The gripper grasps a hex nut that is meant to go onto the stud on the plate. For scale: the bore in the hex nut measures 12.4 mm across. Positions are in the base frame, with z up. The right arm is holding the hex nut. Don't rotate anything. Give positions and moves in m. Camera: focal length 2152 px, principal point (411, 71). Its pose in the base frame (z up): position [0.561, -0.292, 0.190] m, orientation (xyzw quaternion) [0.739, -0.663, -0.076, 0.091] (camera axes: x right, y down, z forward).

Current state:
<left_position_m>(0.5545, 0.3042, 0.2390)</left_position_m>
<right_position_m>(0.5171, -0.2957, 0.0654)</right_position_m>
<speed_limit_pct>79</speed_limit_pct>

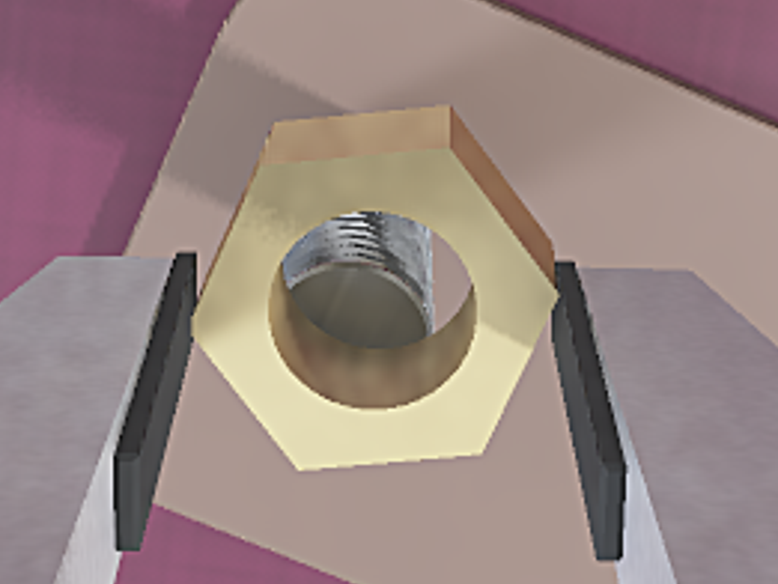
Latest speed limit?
79%
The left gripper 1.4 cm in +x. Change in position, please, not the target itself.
(0.0140, 0.0000, 0.0000)
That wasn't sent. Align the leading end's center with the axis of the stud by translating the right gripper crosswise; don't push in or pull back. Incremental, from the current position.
(-0.0070, 0.0014, 0.0000)
